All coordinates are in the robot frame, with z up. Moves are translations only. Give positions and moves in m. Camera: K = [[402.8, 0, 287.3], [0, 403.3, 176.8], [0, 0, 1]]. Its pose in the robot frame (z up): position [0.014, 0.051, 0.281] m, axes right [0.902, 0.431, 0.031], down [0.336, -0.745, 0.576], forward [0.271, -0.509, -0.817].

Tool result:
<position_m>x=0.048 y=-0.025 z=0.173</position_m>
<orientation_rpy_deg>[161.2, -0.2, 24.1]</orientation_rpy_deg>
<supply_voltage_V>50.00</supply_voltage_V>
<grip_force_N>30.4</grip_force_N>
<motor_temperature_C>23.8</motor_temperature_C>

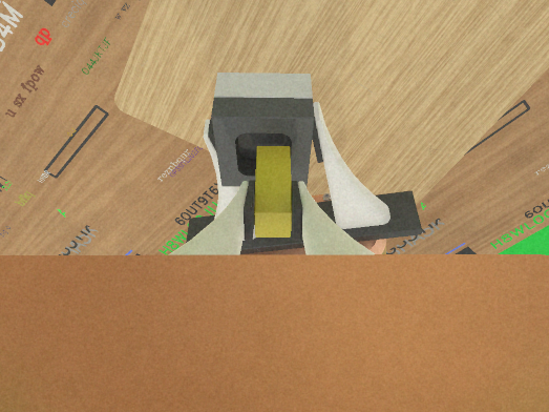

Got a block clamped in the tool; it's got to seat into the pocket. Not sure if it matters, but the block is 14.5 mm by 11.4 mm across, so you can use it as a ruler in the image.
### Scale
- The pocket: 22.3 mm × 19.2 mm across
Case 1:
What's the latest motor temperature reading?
23.8 C

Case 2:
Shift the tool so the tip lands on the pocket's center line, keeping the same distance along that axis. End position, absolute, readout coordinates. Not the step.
x=0.044 y=-0.025 z=0.173
